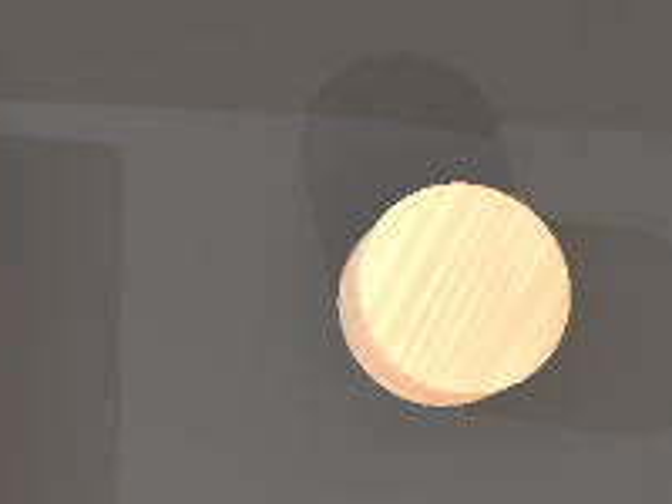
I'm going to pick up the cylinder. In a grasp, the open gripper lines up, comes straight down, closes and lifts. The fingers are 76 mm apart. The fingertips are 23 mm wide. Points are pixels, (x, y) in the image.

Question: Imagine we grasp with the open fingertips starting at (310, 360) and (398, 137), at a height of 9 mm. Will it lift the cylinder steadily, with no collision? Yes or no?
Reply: No
